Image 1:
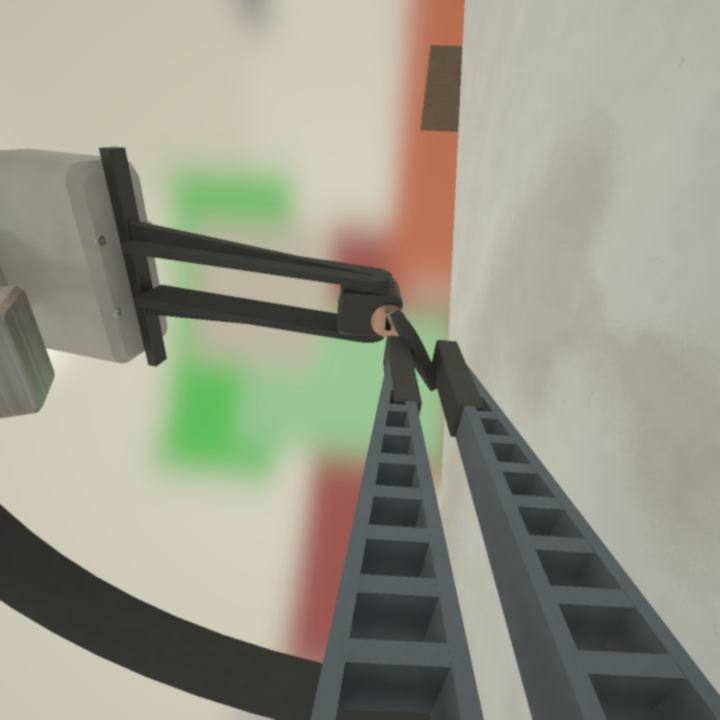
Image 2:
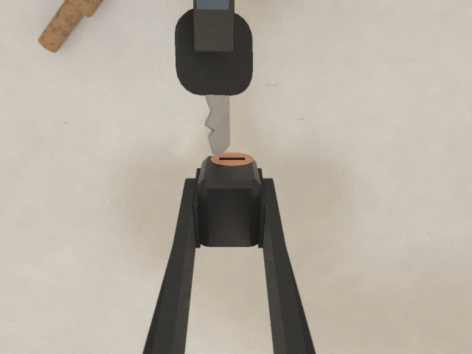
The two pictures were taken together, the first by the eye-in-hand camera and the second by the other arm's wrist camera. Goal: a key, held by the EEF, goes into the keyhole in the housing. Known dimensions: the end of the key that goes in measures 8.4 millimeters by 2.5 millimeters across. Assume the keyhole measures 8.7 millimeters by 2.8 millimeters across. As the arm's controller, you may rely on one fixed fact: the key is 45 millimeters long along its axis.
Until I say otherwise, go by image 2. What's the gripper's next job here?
Tilt the key's tail end 13 degrees toward the camera, pivoting on its tip. Turn it 28 degrees clockwise, as seen from its tail end. Shift the key 5 mm right and 1 mm away from the camera. Then push it straight in.

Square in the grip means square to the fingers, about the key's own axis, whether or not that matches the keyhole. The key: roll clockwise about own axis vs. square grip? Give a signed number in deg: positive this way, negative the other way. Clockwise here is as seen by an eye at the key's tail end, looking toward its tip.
-30

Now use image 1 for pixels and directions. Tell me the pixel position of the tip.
[387, 312]

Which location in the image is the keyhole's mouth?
[388, 321]

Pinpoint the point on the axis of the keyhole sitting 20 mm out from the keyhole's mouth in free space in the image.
[392, 344]

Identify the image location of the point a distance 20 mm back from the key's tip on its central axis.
[403, 334]

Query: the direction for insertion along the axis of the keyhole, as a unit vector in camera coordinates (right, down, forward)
[0.00, -0.51, 0.86]

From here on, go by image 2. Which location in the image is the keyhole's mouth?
[232, 158]

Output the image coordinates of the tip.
[217, 154]

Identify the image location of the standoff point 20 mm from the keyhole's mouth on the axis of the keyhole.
[232, 98]

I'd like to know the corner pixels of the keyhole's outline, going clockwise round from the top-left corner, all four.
[219, 157], [244, 157], [245, 160], [219, 160]

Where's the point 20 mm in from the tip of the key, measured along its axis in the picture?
[216, 92]

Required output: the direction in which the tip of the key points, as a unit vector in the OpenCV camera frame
[0.01, 0.99, 0.15]

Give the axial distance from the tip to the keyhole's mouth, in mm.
2 mm

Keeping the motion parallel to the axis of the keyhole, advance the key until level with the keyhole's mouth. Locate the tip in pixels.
[217, 159]

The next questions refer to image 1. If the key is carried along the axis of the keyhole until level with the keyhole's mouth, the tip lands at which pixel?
[387, 310]
